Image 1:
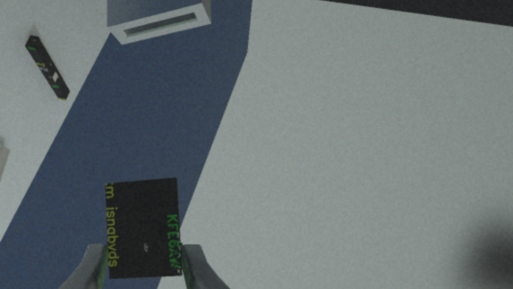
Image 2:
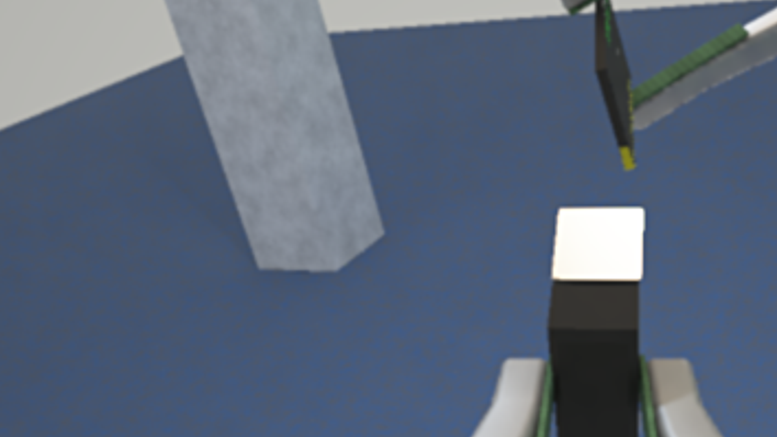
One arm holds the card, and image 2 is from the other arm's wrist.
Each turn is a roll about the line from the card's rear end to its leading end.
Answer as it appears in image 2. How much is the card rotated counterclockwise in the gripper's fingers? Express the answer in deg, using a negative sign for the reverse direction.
-11

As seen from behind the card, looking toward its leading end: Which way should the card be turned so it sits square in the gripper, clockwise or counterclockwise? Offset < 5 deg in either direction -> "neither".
Clockwise
